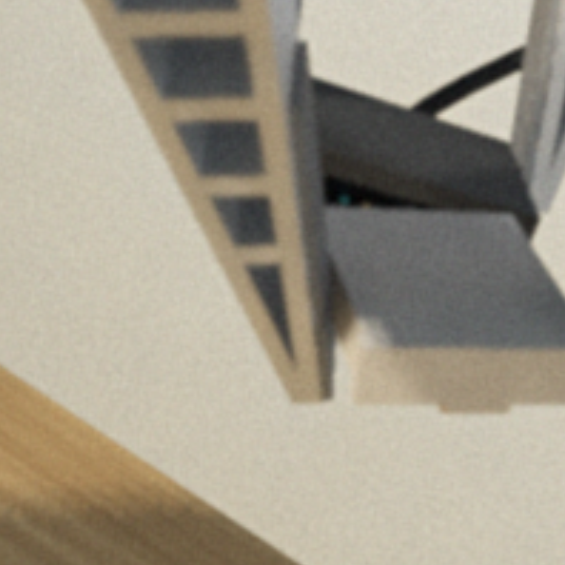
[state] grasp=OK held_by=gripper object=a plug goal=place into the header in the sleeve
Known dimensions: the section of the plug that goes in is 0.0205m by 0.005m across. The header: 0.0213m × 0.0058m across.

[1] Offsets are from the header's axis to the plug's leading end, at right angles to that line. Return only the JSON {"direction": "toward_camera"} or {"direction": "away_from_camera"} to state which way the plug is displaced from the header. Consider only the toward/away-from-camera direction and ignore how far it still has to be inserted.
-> {"direction": "toward_camera"}
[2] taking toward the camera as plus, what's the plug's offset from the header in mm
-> +4.9 mm
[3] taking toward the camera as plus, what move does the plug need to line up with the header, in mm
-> -4.9 mm
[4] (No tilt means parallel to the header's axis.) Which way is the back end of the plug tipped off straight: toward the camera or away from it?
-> The back end is tipped away from the camera.
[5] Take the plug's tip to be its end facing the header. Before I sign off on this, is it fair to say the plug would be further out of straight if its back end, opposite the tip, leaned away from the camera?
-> Yes
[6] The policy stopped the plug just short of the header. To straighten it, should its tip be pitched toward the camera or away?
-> Its tip should be pitched away from the camera.
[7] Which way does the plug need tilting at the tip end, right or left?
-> Right
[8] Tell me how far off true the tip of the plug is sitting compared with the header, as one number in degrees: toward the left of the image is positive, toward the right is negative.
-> 7°
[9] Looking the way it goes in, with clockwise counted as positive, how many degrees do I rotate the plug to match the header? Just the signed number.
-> +13
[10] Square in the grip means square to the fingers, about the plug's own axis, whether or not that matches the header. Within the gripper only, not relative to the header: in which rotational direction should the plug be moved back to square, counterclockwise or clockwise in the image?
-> Counterclockwise
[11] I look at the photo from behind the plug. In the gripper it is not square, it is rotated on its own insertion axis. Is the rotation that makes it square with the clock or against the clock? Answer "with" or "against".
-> against
